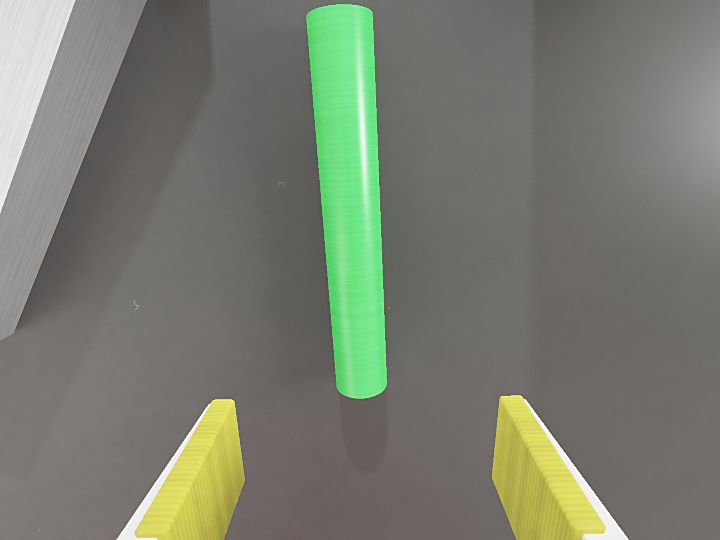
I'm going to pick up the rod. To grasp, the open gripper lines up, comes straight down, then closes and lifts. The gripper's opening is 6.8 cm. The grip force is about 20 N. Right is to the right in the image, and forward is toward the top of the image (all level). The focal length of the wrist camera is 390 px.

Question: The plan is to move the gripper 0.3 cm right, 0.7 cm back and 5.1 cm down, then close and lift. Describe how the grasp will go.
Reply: It's held firmly, and lifts cleanly.

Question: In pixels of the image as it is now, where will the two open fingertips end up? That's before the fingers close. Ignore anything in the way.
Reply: (286, 365) and (458, 362)

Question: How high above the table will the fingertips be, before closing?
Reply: 1.0 cm

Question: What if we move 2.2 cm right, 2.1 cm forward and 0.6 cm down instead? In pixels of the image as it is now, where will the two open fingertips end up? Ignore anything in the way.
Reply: (323, 361) and (580, 357)

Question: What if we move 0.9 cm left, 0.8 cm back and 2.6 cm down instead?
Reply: (240, 405) and (441, 402)

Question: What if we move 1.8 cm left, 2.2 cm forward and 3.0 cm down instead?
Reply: (206, 319) and (415, 316)

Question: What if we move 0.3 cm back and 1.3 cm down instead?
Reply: (254, 416) and (479, 413)

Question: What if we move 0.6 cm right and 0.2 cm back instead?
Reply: (262, 448) and (515, 445)

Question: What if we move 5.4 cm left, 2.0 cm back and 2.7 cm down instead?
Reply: (113, 432) and (307, 430)
